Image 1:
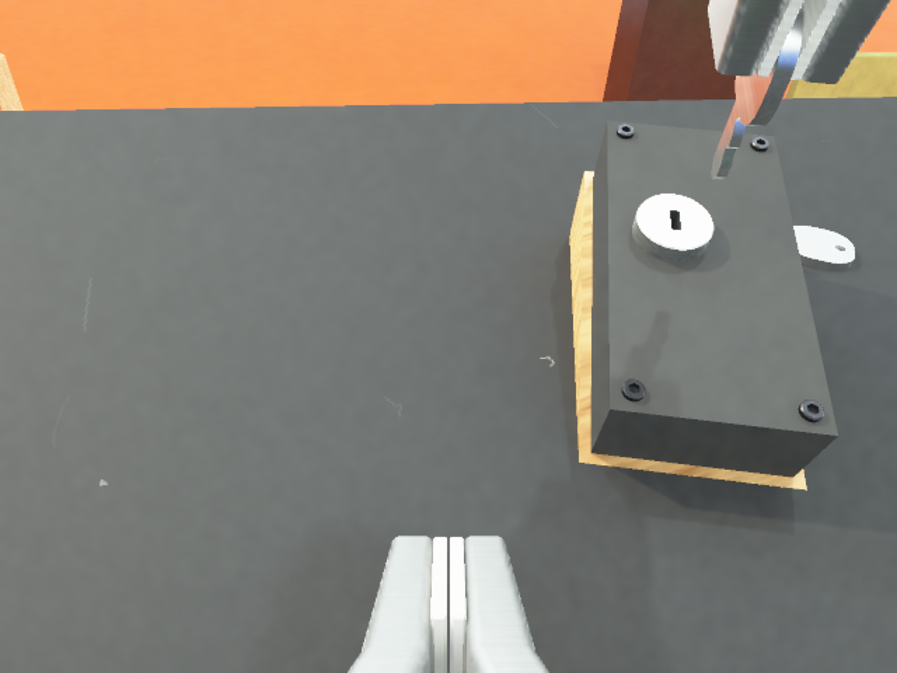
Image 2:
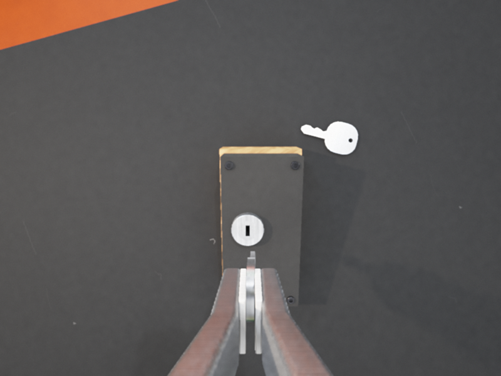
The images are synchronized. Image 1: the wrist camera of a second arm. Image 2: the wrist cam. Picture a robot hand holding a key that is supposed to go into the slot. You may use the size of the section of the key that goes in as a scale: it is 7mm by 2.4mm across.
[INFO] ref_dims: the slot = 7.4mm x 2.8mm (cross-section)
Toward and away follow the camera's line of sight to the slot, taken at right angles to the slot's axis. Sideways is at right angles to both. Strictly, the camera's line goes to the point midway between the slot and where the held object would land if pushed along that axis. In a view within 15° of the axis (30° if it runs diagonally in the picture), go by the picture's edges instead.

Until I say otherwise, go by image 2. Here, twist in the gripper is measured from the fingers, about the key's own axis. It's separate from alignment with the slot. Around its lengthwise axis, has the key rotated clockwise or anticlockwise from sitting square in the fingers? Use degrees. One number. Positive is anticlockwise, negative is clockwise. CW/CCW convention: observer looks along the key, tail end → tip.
0
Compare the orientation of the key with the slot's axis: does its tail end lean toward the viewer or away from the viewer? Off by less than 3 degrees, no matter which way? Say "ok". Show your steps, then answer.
If it were straight, the key would be seen about 25° from end-on
It's seen about 27° from end-on
Its tail end leans 27 - 25 = 2° away from the viewer, so its tip points toward the viewer
=> ok
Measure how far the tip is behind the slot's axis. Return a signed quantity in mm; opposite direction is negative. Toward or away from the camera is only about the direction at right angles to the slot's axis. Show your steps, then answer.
Image 2: tip at (252, 254), slot at (247, 230)
Image 1: tip at (716, 175), slot at (675, 220)
Let g be the gap along the axis, d the offset away from image 2's camera, and s the offset to the right in image 2
s ≈ 3.3 mm
In image 2 it looks 13.3 mm out along the axis: 0.35 g + 0.94 d - 0.02 s = 13.3
In image 1 it looks 13.0 mm out along the axis: 0.73 g - 0.65 d + 0.22 s = 13.0
Solving: g = 22.1 mm, d = 6.0 mm
=> 6.0
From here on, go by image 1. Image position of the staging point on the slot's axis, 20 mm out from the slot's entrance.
(698, 164)
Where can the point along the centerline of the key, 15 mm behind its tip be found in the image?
(736, 126)
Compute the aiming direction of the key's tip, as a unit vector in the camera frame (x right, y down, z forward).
[0.02, 0.55, 0.84]
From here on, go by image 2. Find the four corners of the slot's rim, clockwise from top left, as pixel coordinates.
(245, 225), (249, 225), (249, 236), (245, 236)
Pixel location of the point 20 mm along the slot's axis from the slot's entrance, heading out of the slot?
(247, 243)
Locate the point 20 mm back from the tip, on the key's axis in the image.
(251, 272)
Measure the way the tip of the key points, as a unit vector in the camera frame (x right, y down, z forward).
[0.04, -0.23, 0.97]
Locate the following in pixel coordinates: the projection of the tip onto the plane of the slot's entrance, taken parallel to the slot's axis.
(252, 239)
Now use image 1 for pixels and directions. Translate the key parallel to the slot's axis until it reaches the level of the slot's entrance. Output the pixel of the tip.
(688, 237)
